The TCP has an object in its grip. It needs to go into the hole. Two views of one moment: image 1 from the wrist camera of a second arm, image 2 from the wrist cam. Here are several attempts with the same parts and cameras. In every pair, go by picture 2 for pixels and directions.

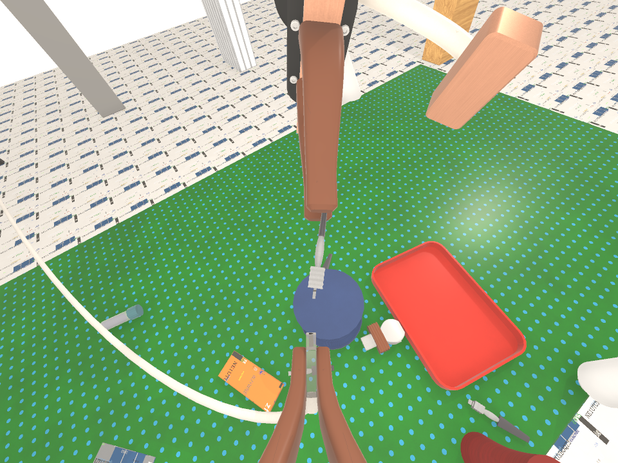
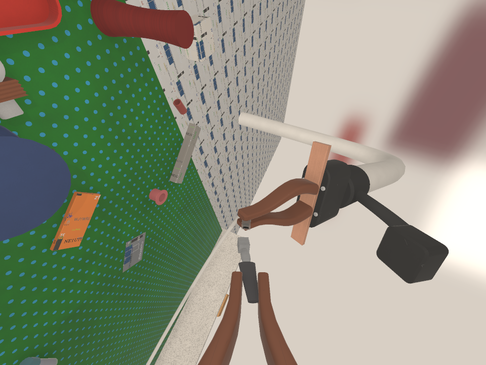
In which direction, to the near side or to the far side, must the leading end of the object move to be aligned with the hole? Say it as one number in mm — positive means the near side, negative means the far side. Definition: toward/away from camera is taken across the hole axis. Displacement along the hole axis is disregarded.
-2

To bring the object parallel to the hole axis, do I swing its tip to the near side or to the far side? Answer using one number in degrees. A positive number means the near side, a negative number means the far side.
8

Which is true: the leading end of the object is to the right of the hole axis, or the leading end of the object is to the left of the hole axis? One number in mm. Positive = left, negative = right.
3

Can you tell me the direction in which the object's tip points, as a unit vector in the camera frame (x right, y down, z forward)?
[-0.12, -0.27, 0.96]

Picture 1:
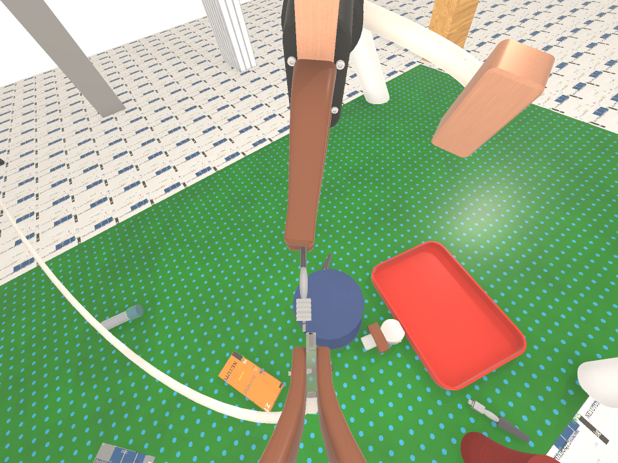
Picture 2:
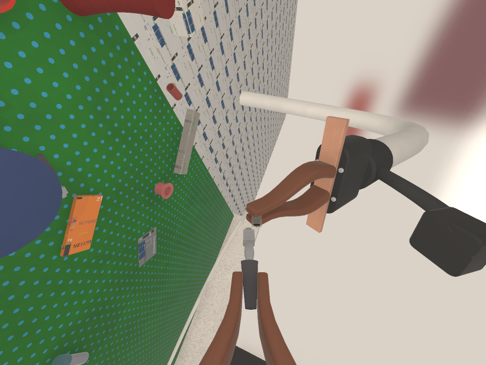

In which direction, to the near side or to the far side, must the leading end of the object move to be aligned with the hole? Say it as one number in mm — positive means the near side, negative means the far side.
3

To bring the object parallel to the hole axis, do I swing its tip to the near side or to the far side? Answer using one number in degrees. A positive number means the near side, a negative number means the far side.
-1

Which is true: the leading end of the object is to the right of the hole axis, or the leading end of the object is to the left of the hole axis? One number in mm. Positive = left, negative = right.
6

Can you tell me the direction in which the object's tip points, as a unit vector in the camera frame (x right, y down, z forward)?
[-0.01, -0.48, 0.87]
